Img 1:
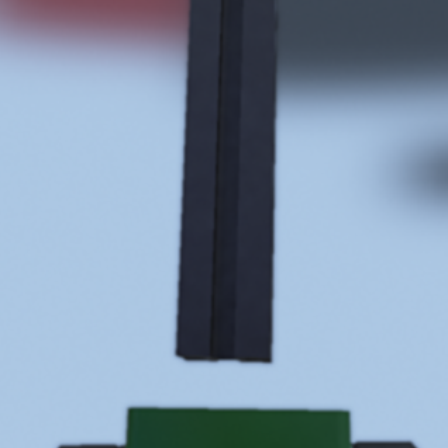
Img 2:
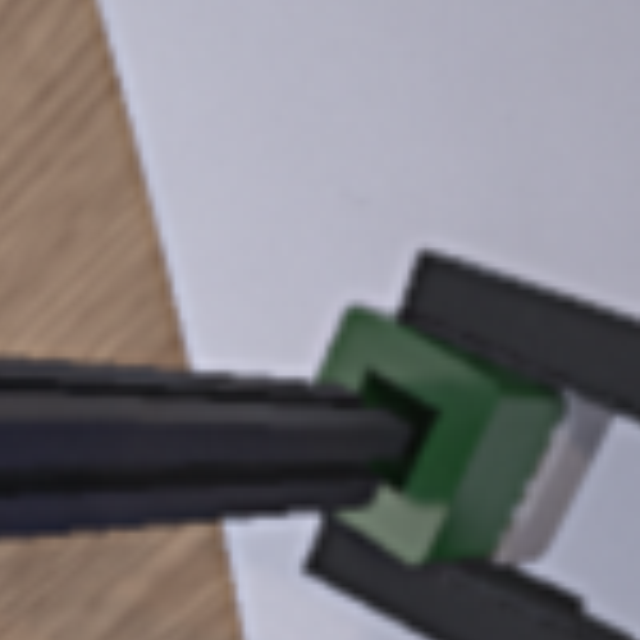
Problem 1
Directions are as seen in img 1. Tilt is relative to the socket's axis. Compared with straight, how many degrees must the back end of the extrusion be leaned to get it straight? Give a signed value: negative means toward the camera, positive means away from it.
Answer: +4°

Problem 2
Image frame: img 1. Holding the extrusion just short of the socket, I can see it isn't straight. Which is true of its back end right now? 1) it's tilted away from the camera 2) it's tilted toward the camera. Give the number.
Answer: 2

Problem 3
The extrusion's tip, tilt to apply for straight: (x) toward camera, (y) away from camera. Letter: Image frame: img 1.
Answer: x

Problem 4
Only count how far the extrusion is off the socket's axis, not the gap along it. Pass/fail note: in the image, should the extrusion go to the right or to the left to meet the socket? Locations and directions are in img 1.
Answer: To the right

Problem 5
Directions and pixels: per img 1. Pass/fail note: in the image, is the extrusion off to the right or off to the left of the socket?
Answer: Off to the left
